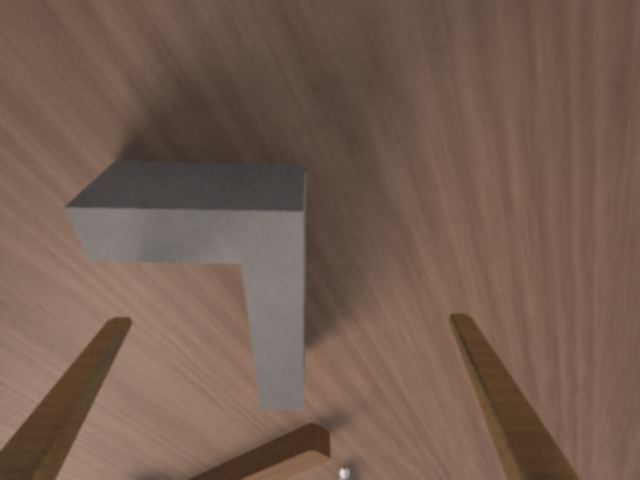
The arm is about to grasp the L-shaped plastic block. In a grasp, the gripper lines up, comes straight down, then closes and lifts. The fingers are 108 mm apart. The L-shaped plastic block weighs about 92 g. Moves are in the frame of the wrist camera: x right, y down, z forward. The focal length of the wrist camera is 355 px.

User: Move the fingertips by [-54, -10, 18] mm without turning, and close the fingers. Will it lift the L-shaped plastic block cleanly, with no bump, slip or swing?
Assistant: No.

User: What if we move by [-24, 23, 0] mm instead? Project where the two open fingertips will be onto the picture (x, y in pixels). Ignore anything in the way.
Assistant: [60, 387] and [379, 383]
